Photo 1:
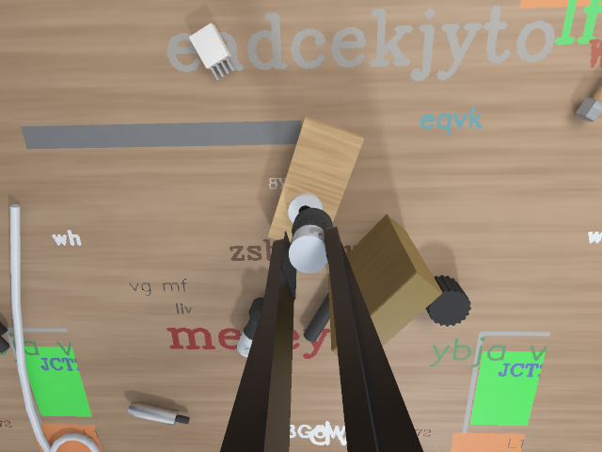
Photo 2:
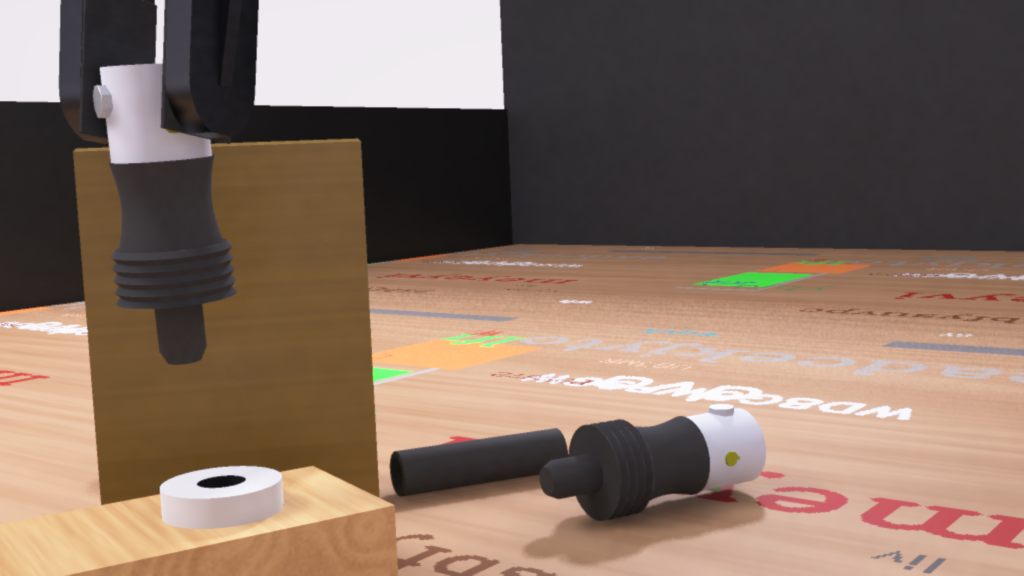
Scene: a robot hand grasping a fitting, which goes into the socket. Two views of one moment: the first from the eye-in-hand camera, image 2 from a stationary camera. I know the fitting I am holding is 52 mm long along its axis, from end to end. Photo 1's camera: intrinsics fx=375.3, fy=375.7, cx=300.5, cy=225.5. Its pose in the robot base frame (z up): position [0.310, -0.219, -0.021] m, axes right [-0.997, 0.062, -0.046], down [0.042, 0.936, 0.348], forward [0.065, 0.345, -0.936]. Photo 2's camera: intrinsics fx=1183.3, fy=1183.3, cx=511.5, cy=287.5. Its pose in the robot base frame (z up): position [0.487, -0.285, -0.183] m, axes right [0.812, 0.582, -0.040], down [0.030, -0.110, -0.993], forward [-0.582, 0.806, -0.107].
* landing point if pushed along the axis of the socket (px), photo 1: [314, 208]
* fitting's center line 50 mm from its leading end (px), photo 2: [153, 78]
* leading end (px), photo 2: [184, 360]
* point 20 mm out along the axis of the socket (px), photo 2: [214, 372]
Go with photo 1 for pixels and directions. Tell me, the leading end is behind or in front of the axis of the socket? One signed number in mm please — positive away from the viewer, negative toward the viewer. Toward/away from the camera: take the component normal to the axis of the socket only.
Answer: -2.6
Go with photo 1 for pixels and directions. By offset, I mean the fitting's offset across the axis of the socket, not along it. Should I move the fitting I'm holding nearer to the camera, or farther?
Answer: I should move it farther.
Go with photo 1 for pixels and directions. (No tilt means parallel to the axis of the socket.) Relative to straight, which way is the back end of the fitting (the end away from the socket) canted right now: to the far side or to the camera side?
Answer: Camera side
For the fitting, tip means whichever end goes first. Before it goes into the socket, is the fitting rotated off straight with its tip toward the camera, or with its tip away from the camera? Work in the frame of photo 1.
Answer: It's rotated with its tip away from the camera.
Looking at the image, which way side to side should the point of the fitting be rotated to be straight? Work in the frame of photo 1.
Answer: Left
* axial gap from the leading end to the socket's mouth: 22.0 mm
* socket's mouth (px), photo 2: [221, 481]
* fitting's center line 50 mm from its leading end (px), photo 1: [308, 252]
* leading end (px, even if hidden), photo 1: [314, 221]
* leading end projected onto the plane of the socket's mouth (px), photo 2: [192, 480]
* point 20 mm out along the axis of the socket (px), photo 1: [304, 223]
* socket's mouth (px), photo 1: [305, 212]
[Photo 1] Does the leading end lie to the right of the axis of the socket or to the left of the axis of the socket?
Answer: right
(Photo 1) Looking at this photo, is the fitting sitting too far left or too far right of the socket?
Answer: It's sitting too far right.
